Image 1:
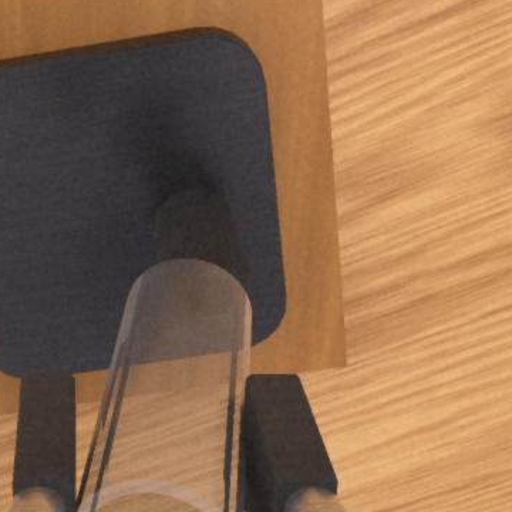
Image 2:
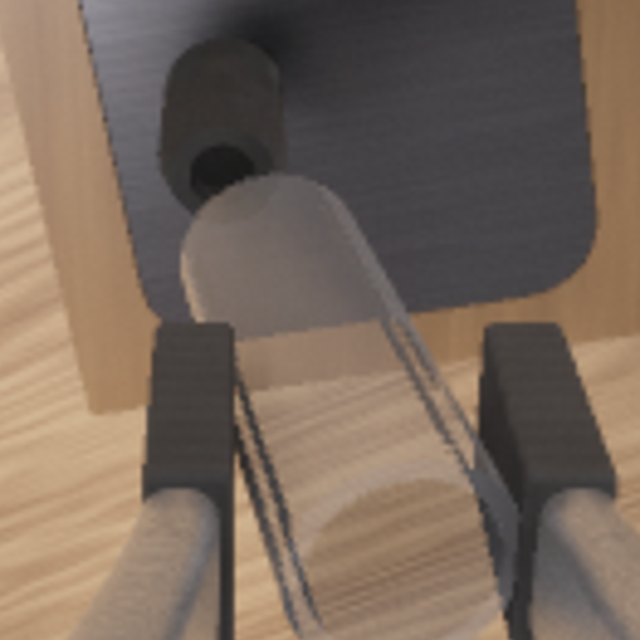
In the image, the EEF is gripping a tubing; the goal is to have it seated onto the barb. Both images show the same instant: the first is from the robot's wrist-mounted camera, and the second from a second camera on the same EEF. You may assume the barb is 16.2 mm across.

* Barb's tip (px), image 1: (210, 296)
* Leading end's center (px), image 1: (188, 312)
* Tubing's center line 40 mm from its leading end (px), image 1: (164, 476)
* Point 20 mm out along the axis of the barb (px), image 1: (226, 362)
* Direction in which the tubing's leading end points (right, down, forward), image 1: [0.18, -0.41, 0.89]
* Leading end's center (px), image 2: (270, 255)
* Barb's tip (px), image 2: (222, 176)
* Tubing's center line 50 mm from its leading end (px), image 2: (395, 546)
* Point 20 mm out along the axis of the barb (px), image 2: (221, 255)
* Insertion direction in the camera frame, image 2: [0.00, -0.34, 0.94]
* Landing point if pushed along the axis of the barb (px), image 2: (267, 208)
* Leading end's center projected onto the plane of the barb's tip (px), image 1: (181, 275)
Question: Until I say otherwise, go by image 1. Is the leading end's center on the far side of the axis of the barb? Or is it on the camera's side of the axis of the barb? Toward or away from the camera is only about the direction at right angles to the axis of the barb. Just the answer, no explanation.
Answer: Camera's side
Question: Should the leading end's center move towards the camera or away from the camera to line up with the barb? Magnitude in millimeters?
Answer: Away, 5.4 mm
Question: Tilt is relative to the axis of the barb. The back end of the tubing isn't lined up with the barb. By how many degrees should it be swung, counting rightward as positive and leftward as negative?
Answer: +10°
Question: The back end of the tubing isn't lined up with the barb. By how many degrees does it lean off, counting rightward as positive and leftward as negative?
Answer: -10°
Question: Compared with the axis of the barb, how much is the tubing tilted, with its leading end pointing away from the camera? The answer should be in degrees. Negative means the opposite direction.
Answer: 3
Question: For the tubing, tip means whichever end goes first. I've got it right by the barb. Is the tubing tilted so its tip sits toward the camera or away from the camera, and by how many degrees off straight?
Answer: Tip away from the camera, 3°
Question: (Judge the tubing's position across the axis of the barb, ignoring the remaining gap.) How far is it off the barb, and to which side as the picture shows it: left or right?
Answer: 4.2 mm to the left
